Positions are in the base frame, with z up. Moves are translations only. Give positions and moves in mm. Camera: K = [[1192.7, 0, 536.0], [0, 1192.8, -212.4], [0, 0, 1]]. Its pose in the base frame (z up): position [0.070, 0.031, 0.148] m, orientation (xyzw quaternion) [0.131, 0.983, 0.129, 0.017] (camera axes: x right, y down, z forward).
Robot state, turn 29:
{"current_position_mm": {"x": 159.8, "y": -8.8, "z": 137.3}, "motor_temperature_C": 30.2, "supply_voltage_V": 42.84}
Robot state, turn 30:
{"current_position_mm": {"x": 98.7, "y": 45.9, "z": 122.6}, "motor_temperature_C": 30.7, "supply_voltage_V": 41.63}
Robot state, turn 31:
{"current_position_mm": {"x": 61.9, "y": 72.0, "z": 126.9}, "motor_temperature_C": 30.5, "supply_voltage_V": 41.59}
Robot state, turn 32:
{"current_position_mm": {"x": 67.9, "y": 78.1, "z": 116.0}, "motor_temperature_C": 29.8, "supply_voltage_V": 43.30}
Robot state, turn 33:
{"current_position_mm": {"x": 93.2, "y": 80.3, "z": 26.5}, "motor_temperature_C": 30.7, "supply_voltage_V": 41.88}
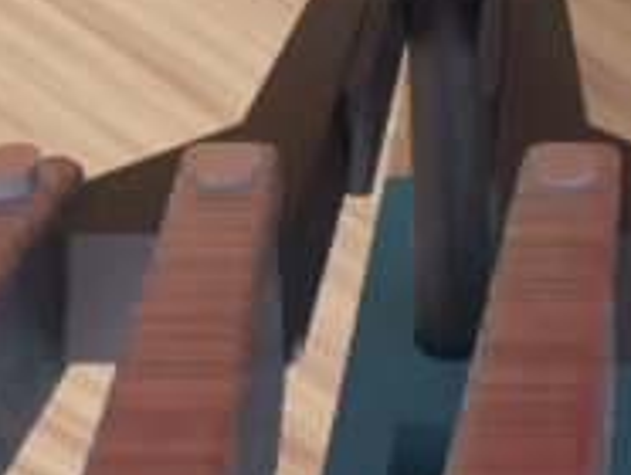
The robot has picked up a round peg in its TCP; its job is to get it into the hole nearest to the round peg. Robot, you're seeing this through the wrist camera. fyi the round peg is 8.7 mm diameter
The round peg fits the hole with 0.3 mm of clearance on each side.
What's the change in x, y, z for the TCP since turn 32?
{"x": 25.3, "y": 2.2, "z": -89.5}

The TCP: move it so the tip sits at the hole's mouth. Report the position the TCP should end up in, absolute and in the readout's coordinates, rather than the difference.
{"x": 93.4, "y": 81.3, "z": 26.8}
